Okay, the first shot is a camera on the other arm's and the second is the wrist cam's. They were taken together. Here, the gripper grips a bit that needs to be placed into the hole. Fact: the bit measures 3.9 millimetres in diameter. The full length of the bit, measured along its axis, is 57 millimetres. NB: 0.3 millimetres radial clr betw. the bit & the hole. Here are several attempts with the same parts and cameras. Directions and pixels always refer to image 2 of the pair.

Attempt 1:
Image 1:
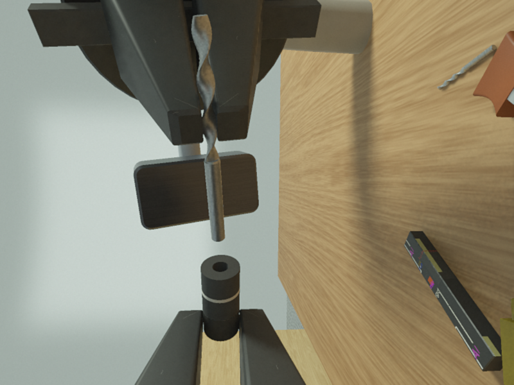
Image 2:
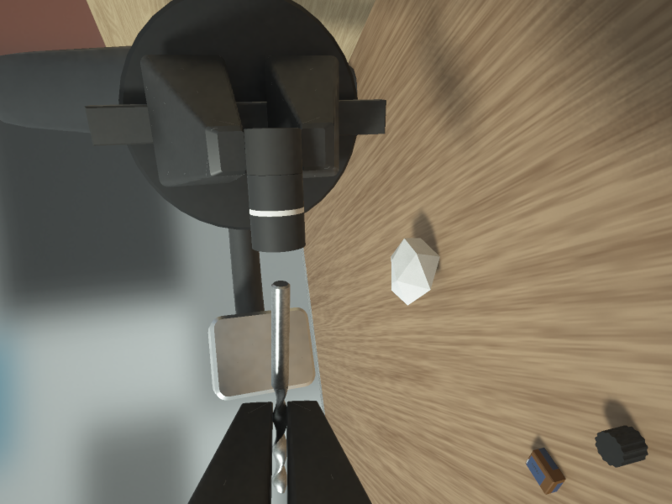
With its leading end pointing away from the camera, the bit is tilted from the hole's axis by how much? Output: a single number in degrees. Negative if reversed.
-7

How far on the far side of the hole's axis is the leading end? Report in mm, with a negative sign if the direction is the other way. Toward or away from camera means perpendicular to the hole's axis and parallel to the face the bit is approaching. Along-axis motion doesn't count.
-4

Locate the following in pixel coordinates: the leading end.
(280, 283)

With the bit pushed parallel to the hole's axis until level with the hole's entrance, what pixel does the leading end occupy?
(279, 250)

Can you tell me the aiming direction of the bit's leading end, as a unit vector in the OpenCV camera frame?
[0.05, -0.94, -0.34]

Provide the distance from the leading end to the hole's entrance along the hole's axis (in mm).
7 mm

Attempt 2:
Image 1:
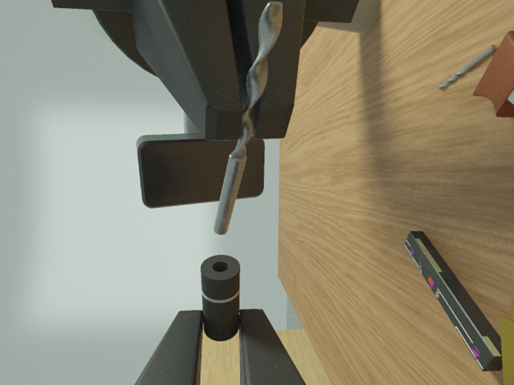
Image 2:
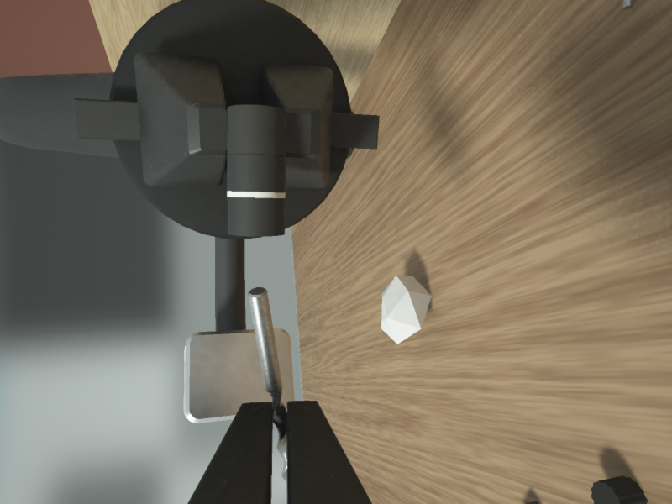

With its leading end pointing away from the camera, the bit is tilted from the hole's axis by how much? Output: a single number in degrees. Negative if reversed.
-16

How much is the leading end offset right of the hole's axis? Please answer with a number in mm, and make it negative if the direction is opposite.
0

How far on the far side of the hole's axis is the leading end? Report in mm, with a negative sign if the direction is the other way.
-1

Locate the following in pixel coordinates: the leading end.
(257, 291)

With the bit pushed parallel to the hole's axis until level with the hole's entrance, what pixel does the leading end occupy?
(257, 234)

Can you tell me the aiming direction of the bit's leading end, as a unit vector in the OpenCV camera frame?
[-0.07, -0.90, -0.42]

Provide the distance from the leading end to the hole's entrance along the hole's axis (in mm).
11 mm

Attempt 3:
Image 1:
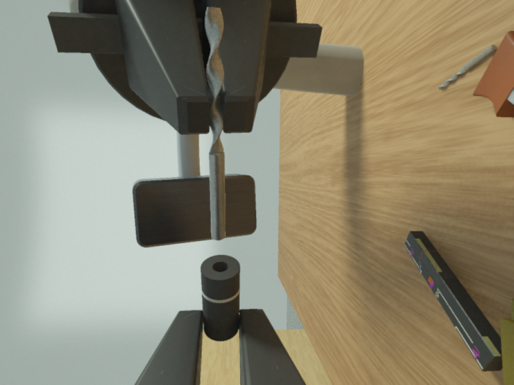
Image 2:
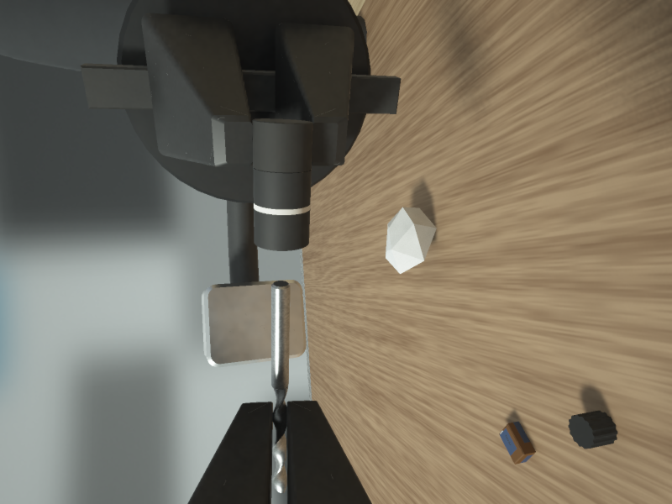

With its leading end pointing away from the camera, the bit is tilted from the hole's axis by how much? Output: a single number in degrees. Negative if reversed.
0

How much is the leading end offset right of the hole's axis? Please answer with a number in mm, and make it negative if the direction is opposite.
0

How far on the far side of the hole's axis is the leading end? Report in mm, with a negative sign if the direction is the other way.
-3

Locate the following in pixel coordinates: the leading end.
(280, 283)

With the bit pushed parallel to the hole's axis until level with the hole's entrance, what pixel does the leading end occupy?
(281, 245)

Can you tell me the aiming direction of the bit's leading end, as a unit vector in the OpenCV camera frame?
[0.05, -0.94, -0.34]

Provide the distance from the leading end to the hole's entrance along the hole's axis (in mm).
8 mm

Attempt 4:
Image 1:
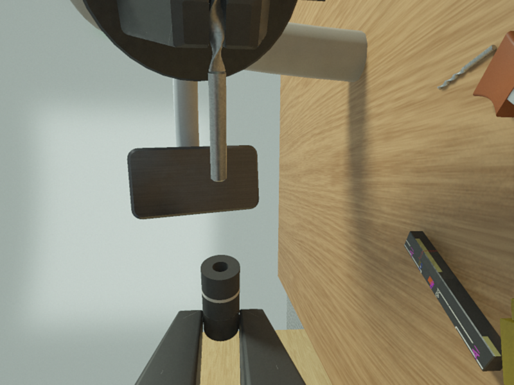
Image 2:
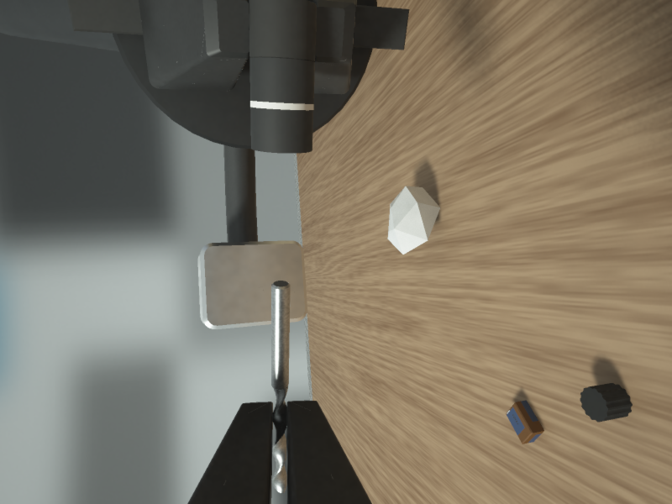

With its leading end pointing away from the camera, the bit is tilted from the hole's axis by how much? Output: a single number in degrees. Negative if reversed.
0

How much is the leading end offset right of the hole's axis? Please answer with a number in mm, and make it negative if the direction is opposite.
0

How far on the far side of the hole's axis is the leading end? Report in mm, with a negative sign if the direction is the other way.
0

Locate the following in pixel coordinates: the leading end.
(280, 283)

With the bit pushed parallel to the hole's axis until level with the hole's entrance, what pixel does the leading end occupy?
(281, 149)

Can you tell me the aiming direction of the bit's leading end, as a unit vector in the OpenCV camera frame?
[0.05, -0.94, -0.34]

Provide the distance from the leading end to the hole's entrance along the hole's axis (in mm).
27 mm

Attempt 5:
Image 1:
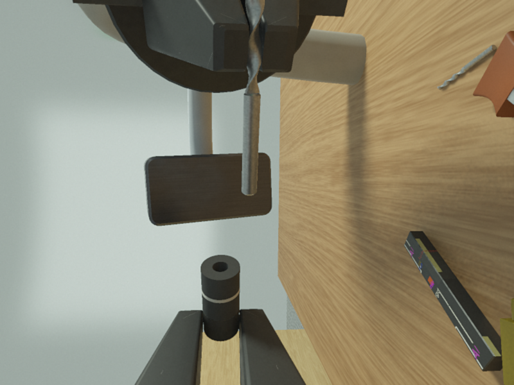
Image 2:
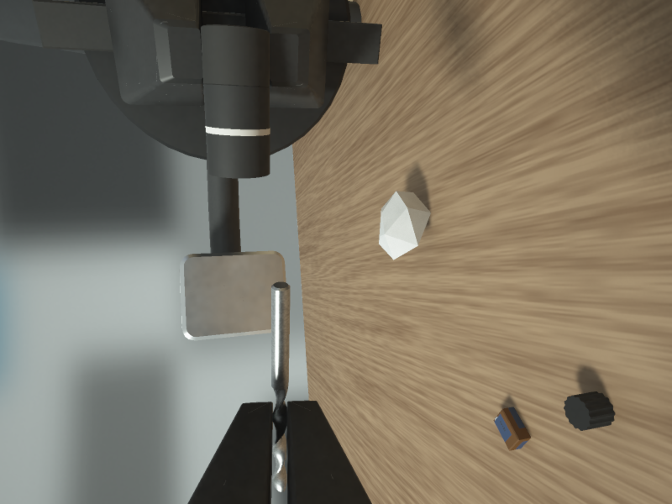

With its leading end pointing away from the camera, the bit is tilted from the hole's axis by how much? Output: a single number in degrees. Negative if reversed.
-1

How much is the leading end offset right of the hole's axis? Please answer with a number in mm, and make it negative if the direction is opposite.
8

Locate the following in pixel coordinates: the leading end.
(280, 285)

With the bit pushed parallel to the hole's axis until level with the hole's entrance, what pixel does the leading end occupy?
(281, 174)

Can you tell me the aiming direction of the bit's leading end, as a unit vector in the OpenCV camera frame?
[0.05, -0.93, -0.36]

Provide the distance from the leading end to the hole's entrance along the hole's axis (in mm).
23 mm

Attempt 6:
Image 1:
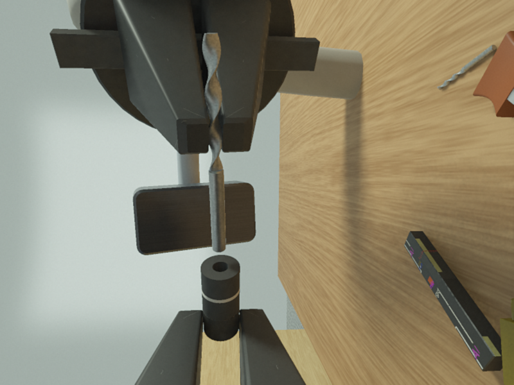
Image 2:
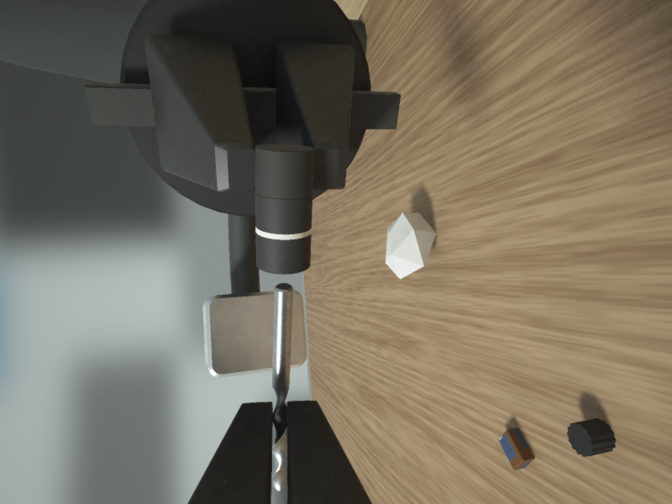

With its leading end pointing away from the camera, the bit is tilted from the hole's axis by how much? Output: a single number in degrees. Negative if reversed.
-2

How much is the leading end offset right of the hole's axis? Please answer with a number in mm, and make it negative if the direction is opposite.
0

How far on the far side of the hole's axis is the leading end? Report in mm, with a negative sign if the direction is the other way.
-3

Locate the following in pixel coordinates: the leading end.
(284, 286)

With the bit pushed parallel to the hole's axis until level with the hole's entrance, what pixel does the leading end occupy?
(284, 270)

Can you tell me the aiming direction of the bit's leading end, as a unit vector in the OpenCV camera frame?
[0.07, -0.93, -0.37]

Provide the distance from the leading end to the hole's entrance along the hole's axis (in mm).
4 mm
